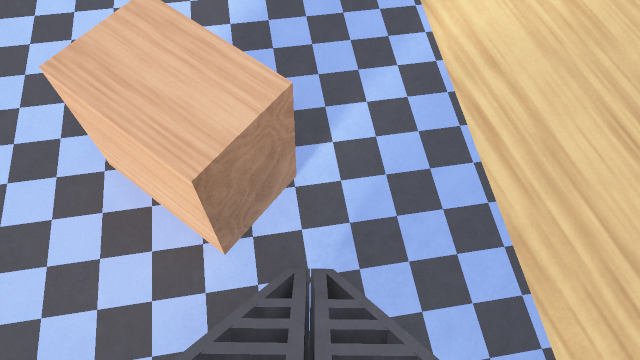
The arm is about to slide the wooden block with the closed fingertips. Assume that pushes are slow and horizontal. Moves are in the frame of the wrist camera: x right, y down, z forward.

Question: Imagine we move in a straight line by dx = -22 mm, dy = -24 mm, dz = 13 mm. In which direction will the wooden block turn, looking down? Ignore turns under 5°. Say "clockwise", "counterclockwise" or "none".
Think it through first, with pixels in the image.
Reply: The push goes from (310, 288) to (220, 176).
In the image, it goes mostly up.
The center of mass is at (186, 129). Projected to the push's height, it's at (193, 146).
The push's line passes through the center of mass.
Pushing up, through the center of mass, slides it with almost no turn.
Answer: none

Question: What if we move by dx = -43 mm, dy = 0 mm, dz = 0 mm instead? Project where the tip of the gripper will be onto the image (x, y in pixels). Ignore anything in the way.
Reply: (112, 288)

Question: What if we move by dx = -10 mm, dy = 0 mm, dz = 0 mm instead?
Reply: (262, 288)
